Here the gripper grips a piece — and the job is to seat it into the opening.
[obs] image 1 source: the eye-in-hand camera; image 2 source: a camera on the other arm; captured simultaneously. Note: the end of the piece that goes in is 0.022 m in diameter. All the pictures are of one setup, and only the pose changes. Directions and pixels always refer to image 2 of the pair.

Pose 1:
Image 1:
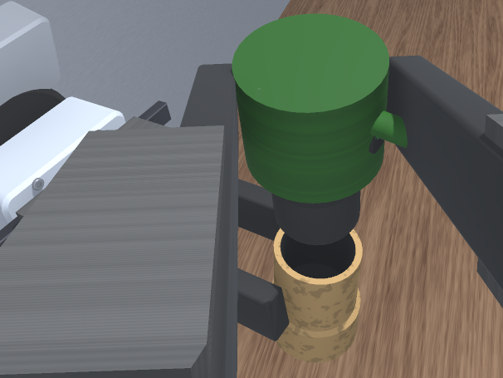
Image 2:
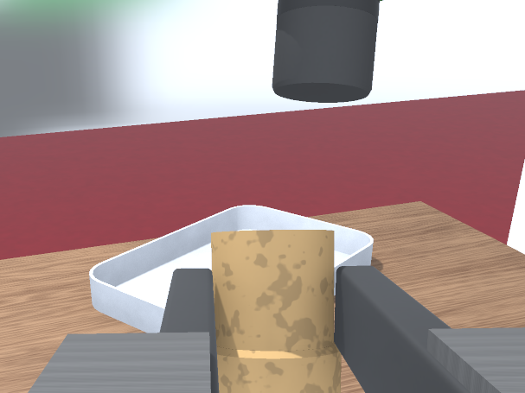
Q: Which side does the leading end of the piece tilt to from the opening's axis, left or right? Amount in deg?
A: Left, 5°
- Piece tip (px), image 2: (320, 93)
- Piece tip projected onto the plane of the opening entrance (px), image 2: (320, 232)
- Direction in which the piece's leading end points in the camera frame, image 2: [-0.06, 0.99, 0.11]
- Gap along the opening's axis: 30.8 mm

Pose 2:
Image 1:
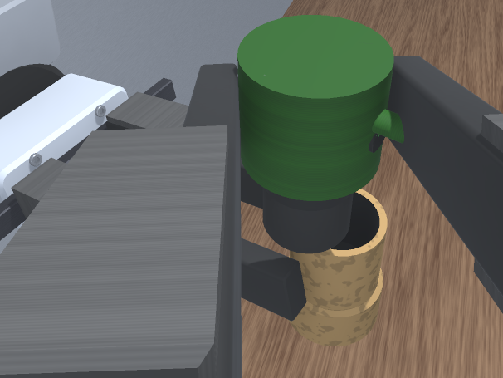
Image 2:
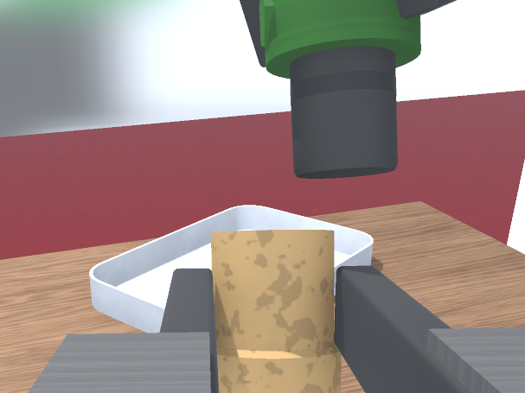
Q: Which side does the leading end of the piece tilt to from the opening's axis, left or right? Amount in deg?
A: Right, 2°
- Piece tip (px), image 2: (345, 173)
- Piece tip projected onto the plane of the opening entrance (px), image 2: (344, 230)
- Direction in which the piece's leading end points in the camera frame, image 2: [0.05, 0.99, 0.10]
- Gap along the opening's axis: 12.3 mm

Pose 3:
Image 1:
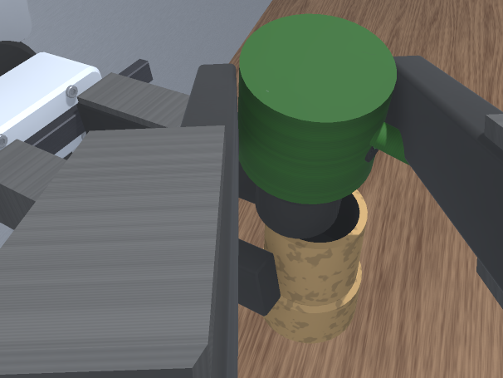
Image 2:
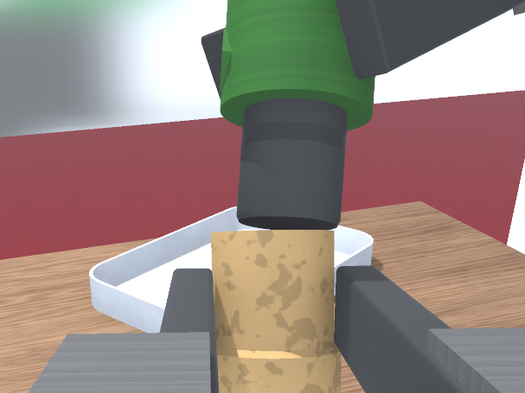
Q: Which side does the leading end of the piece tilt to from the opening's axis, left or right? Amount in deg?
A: Left, 4°
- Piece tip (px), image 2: (287, 224)
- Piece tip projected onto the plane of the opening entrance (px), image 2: (287, 231)
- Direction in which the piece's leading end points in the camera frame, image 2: [-0.07, 1.00, -0.01]
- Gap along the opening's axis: 1.5 mm

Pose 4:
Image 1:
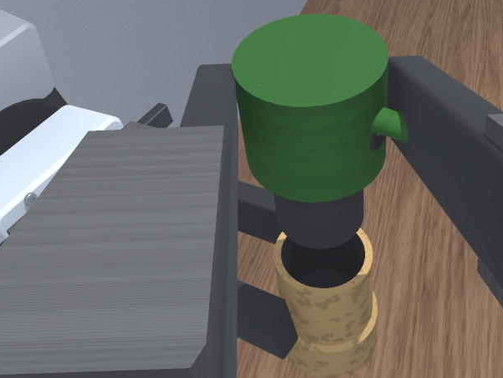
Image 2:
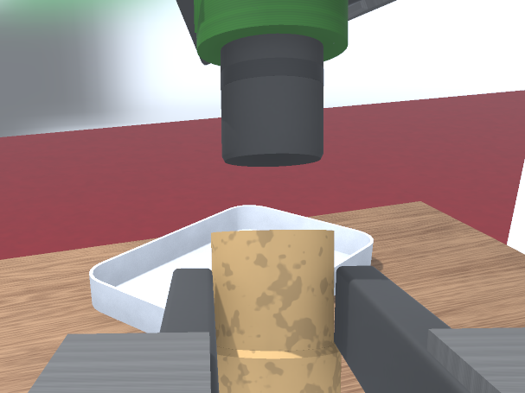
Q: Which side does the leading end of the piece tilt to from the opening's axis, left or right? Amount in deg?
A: 0°
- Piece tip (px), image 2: (272, 160)
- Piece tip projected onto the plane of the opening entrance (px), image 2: (272, 232)
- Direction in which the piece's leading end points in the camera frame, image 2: [0.01, 1.00, 0.08]
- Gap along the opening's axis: 15.5 mm

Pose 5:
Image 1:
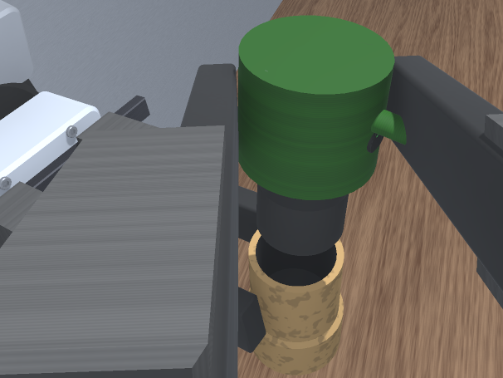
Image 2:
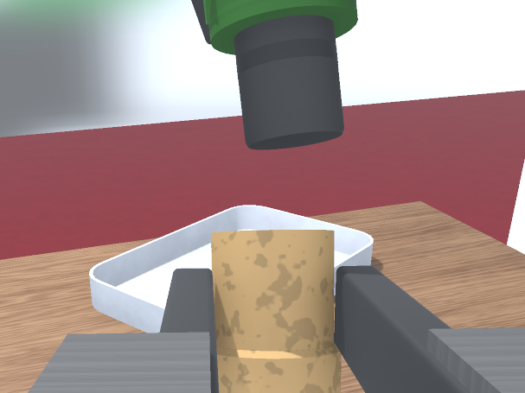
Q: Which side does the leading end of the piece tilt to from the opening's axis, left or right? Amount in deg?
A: Right, 6°
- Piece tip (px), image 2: (294, 141)
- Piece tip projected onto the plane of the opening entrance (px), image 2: (295, 232)
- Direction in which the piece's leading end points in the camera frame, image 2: [0.12, 0.99, 0.09]
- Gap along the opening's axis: 20.3 mm

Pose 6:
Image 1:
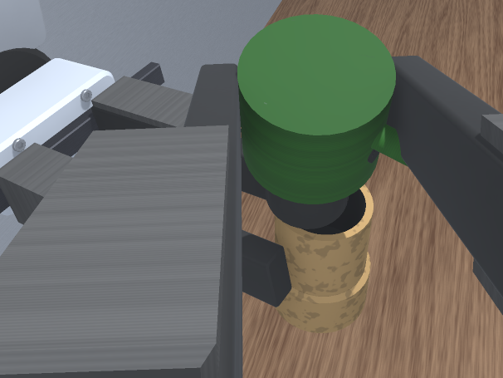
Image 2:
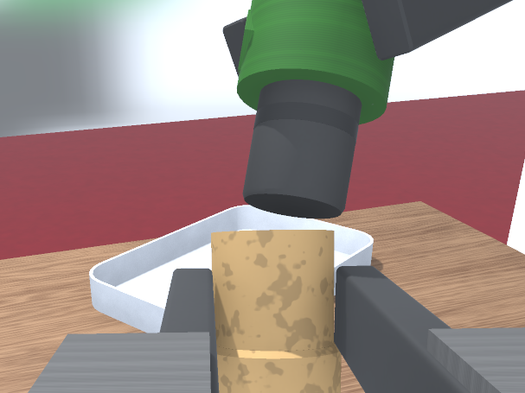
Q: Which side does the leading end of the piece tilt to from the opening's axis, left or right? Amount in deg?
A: Left, 10°
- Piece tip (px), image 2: (292, 206)
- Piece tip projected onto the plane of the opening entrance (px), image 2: (292, 231)
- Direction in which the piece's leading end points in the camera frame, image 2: [-0.17, 0.98, -0.04]
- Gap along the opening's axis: 5.2 mm
